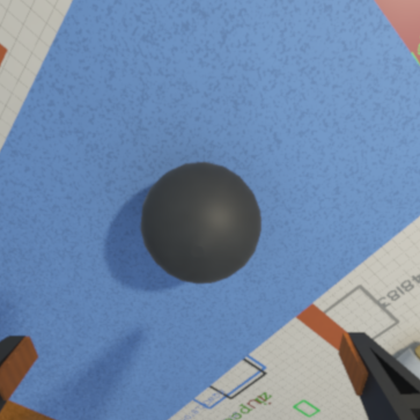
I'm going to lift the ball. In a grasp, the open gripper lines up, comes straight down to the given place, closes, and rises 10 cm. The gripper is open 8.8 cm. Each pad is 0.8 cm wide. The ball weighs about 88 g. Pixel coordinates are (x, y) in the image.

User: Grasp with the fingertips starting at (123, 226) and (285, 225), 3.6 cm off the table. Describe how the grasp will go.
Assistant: It's held firmly, and lifts cleanly.
